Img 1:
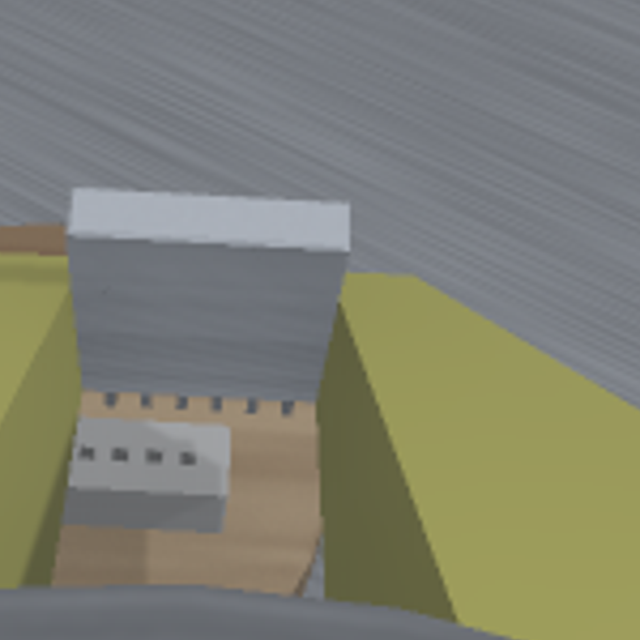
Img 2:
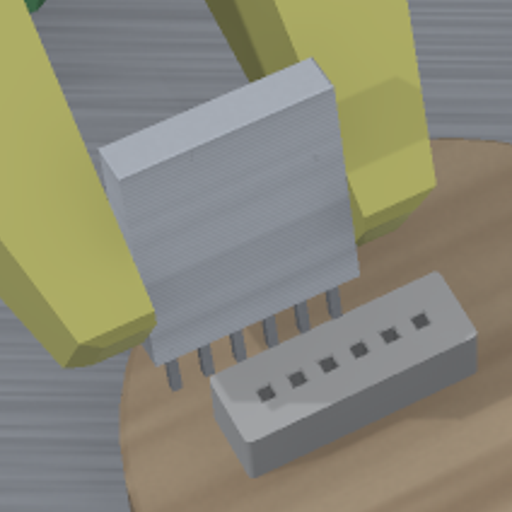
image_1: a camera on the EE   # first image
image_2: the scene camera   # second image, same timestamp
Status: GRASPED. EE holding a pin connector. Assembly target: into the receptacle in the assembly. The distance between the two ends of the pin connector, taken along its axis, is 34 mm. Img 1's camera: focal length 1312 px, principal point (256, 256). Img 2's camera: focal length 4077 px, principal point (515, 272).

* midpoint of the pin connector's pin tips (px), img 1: (199, 406)
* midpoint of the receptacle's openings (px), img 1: (104, 452)
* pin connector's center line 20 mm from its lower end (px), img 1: (204, 305)
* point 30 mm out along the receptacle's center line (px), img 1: (105, 261)
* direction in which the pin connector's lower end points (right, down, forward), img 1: [-0.06, 0.53, 0.84]
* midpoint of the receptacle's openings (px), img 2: (343, 356)
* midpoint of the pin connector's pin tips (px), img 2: (256, 350)
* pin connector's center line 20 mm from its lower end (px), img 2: (233, 215)
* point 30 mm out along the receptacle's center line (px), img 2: (333, 196)
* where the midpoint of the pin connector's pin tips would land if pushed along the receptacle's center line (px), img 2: (260, 396)
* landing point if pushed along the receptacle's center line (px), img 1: (194, 457)

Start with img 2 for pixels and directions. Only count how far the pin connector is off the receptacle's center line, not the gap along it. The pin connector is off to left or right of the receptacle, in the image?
Left

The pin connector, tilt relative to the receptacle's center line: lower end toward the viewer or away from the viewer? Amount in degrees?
toward, 10 degrees

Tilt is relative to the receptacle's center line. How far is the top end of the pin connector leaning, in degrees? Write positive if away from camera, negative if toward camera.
+10°

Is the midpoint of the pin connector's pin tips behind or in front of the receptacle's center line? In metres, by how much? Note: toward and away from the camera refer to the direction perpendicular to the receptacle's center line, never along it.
in front, 0.004 m

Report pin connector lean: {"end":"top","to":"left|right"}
{"end":"top","to":"left"}

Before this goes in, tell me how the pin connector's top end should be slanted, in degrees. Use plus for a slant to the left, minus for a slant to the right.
-3°
